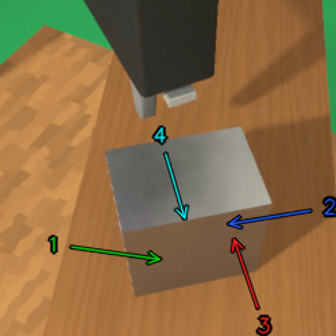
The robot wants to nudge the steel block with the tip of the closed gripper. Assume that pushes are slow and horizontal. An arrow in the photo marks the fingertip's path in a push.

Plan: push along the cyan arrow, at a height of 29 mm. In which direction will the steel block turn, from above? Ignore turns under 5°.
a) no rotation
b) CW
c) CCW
a
